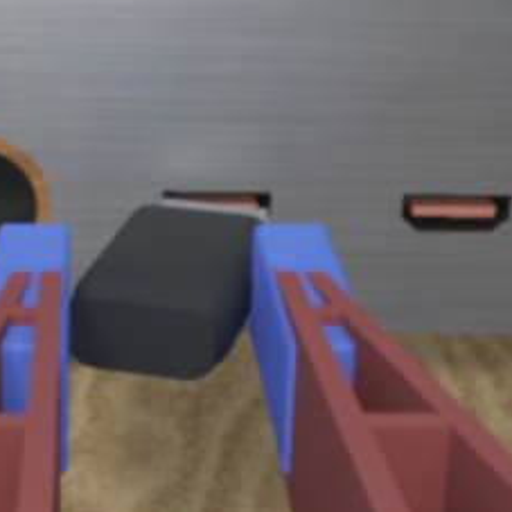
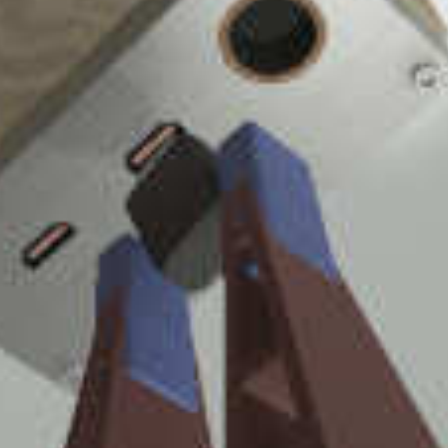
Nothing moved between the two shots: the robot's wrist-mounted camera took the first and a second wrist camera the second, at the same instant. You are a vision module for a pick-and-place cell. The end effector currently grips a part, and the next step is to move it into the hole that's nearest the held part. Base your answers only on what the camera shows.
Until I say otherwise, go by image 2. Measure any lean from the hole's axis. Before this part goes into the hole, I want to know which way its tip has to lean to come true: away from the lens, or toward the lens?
Toward the lens

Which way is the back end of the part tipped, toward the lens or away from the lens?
Toward the lens

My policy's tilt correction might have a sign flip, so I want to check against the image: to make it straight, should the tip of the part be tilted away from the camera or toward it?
The tip should be tilted toward the camera.

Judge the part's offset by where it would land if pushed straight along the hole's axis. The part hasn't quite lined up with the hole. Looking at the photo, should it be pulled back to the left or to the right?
It should be pulled back to the left.

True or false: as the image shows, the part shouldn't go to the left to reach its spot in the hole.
False

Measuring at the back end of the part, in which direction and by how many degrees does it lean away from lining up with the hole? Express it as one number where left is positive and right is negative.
-11.2°
